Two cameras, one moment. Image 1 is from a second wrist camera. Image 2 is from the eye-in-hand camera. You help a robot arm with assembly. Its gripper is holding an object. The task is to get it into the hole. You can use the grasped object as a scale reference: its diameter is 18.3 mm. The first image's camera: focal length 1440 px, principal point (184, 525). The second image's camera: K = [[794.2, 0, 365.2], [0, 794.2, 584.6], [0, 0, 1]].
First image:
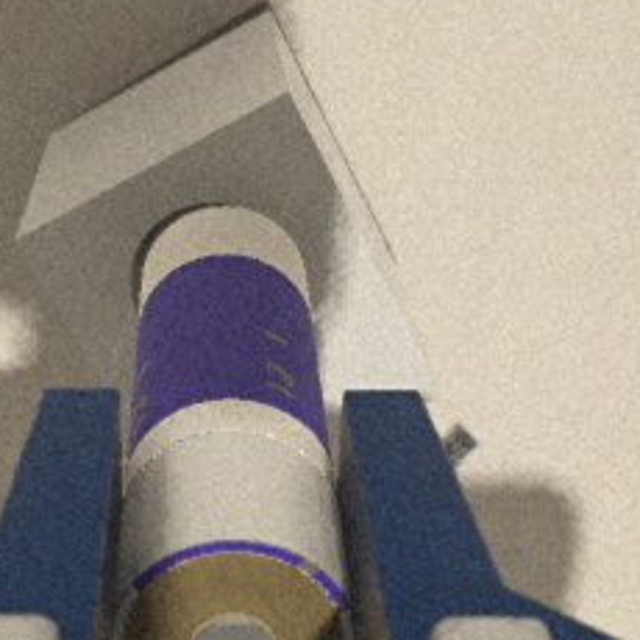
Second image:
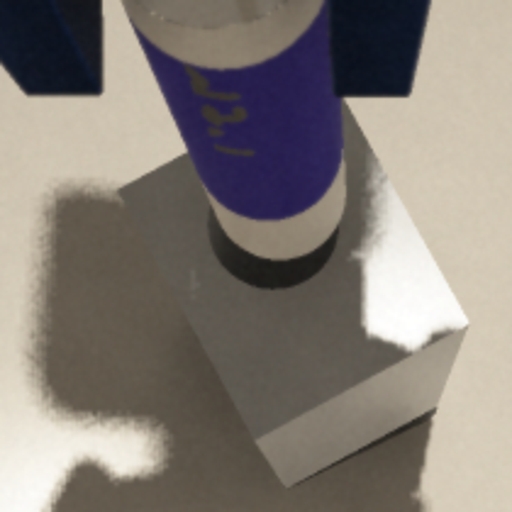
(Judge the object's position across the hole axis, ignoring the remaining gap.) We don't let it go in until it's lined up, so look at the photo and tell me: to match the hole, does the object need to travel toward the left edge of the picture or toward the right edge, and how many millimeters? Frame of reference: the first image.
Toward the left edge, 1.5 mm

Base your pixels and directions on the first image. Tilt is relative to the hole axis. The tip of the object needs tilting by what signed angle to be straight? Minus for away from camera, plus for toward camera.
-4°

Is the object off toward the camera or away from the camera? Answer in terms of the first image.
toward the camera
